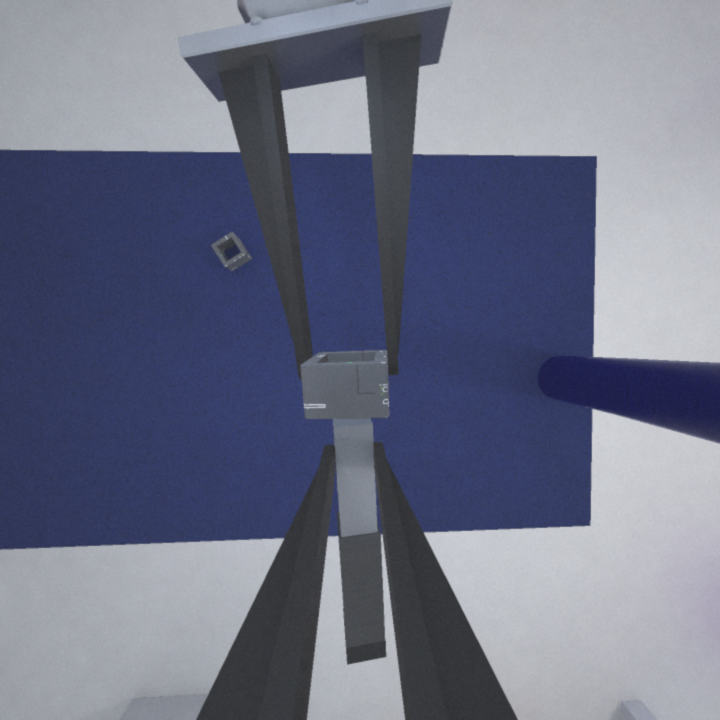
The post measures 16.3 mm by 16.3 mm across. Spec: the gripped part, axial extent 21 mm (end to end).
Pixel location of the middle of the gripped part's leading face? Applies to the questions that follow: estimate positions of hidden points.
(351, 404)
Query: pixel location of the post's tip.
(351, 418)
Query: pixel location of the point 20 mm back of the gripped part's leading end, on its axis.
(348, 358)
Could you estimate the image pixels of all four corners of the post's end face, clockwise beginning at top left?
(332, 413), (366, 410), (372, 423), (333, 427)
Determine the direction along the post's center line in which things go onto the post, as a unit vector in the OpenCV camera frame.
[0.05, 0.98, 0.18]
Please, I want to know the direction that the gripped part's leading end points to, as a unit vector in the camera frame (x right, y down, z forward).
[0.05, 0.98, 0.18]
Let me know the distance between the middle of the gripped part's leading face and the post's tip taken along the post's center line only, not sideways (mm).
7.4 mm
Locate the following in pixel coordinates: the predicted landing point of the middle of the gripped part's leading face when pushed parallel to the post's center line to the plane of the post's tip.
(352, 420)
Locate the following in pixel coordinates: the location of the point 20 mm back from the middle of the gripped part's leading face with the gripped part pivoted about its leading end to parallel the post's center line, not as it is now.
(348, 358)
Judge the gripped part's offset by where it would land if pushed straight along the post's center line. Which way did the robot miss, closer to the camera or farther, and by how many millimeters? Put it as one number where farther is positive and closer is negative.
-3.2 mm
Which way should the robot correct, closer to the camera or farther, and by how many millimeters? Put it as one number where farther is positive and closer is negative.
+3.2 mm
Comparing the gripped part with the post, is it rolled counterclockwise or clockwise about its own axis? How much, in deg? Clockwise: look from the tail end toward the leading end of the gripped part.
Clockwise, 12 degrees
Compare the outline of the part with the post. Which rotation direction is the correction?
Counterclockwise
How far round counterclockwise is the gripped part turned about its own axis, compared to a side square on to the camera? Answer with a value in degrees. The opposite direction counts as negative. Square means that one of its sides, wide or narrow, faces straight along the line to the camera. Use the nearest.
-8
